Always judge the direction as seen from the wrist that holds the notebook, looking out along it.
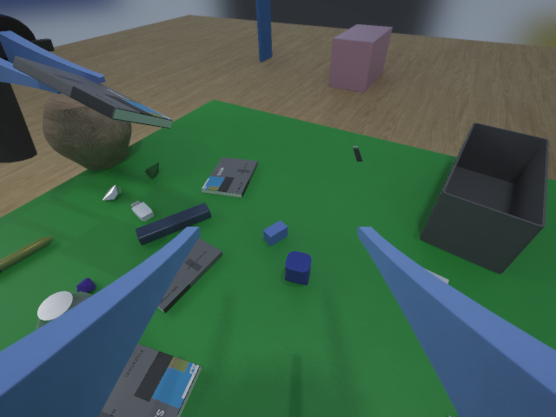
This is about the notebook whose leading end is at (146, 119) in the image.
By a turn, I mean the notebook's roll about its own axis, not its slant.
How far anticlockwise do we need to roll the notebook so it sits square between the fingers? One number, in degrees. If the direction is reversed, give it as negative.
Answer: -27

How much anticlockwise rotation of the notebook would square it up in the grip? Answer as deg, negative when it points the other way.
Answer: -27
